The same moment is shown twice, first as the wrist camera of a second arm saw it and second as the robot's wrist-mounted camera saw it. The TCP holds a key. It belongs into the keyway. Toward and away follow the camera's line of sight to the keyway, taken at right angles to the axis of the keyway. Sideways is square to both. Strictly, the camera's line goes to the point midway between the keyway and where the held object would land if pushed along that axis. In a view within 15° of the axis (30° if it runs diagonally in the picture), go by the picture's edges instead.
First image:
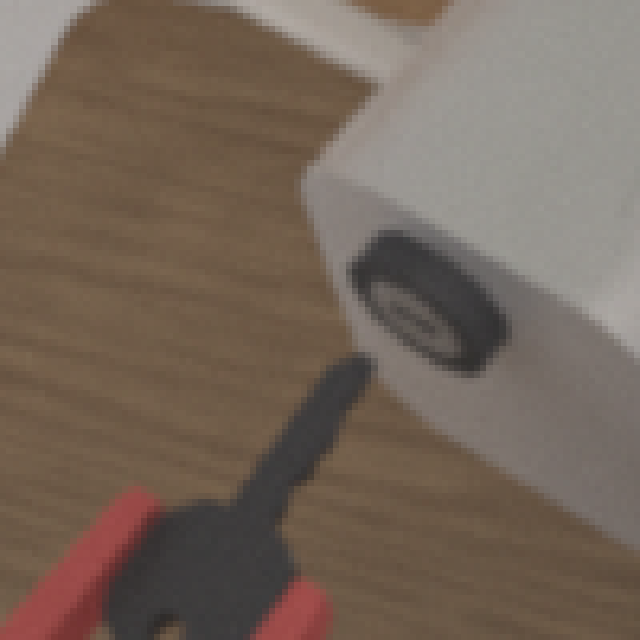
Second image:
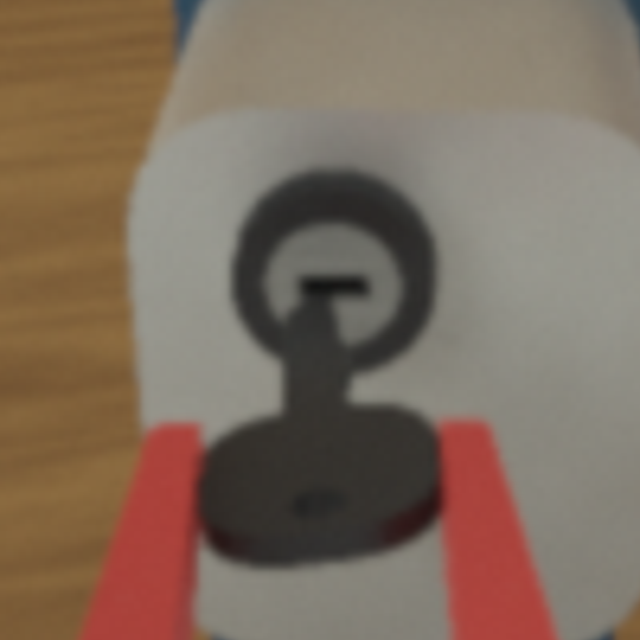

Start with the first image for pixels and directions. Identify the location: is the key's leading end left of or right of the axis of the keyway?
left
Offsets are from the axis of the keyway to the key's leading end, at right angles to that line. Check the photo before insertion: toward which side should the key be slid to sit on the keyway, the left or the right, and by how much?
The right, 1.3 mm
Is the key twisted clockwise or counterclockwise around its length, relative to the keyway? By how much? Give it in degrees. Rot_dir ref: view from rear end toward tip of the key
7 degrees counterclockwise
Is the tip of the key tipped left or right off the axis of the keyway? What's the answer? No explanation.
left
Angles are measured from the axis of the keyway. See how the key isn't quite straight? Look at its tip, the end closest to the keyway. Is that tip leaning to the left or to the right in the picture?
Left
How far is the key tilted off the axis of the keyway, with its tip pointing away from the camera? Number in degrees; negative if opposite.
2
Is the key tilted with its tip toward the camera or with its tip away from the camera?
It's tilted 2° with its tip away from the camera.
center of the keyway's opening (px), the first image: (415, 319)
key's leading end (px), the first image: (368, 358)
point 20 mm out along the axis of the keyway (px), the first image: (300, 462)
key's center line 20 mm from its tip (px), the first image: (260, 510)
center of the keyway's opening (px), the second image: (333, 286)
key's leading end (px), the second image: (320, 304)
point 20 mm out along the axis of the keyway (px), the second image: (319, 390)
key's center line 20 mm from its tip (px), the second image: (320, 415)
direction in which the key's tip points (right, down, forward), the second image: [-0.07, -0.53, 0.85]
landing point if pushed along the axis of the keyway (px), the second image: (325, 270)
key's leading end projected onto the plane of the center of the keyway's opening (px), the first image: (408, 310)
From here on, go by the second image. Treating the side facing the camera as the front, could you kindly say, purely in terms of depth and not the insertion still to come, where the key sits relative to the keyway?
In front of it
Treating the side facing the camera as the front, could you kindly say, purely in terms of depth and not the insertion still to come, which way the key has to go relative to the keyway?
Toward the back
